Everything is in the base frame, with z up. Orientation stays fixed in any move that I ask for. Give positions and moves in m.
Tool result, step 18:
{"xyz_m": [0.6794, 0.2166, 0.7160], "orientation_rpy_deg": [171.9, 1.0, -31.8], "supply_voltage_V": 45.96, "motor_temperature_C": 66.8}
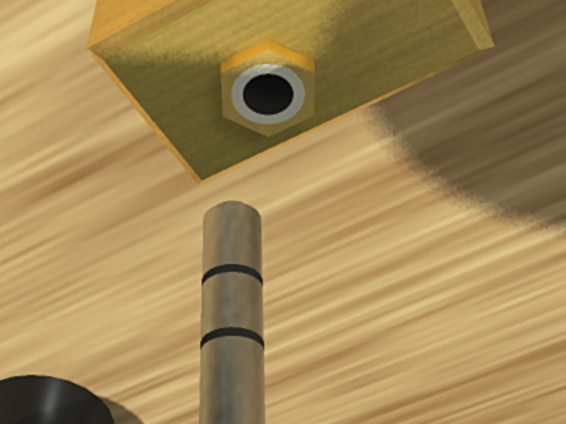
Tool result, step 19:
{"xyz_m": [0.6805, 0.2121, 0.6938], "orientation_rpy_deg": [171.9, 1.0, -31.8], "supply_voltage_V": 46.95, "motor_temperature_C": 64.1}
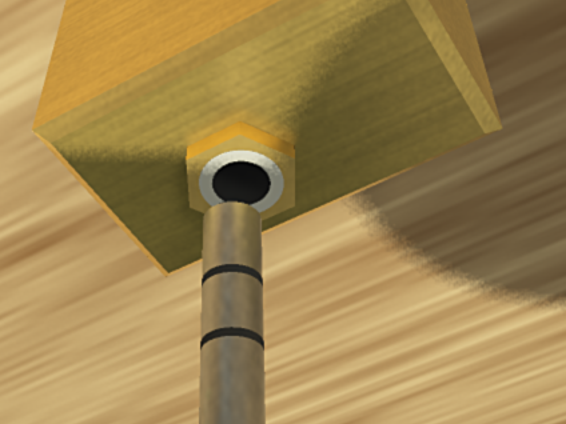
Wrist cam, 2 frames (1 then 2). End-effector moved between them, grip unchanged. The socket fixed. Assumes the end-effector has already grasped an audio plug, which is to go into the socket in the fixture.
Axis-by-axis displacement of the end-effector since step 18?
[0.0011, -0.0045, -0.0222]
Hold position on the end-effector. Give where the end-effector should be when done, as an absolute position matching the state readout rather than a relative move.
[0.6805, 0.2121, 0.6938]
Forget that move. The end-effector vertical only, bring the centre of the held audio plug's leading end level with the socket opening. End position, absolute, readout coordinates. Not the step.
[0.6805, 0.2121, 0.6879]
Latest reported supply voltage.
46.95 V
